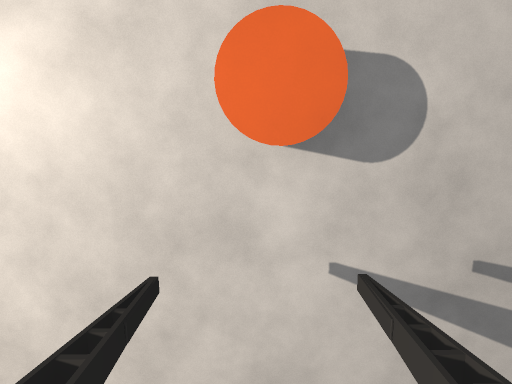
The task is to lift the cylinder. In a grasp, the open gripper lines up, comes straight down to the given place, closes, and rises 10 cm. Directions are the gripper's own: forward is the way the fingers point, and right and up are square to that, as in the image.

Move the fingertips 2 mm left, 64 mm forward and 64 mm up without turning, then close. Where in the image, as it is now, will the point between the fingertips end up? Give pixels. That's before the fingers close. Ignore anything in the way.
(253, 136)

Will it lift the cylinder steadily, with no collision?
No

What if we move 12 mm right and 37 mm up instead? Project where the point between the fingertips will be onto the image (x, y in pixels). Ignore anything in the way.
(284, 201)

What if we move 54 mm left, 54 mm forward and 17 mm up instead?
(168, 215)

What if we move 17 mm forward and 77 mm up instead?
(255, 107)

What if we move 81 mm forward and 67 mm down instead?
(258, 316)
